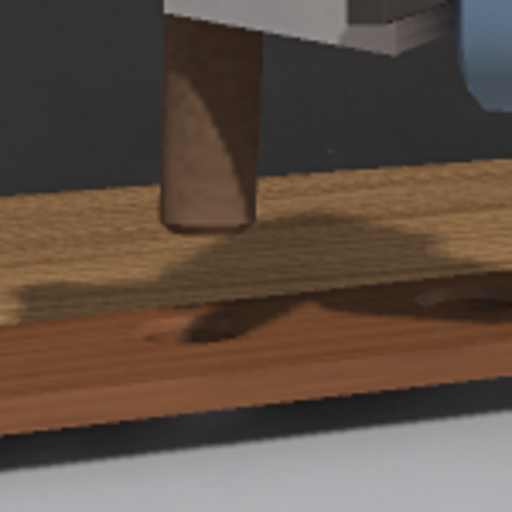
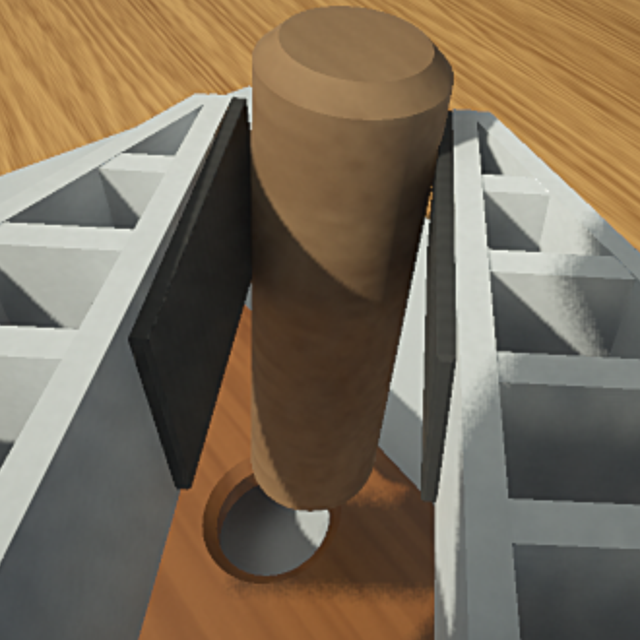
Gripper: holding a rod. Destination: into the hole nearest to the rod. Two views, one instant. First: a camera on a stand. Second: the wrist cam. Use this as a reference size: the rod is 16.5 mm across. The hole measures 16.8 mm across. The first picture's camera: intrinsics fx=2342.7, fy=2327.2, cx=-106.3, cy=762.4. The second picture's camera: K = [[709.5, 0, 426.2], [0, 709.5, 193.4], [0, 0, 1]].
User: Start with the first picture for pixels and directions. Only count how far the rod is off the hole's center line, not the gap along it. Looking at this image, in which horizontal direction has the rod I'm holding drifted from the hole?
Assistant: To the right.

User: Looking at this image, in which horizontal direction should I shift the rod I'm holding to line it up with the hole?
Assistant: To the left.

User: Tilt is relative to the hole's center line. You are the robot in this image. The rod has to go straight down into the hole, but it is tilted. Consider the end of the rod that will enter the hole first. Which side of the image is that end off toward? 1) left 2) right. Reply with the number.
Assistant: 1

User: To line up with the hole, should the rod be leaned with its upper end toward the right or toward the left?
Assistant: Its upper end should be leaned toward the left.

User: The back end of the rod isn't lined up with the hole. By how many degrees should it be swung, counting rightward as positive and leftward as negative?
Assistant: -2°

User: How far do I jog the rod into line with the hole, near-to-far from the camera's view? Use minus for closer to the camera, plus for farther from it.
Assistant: -6 mm

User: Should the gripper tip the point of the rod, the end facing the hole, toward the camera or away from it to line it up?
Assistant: Away from it
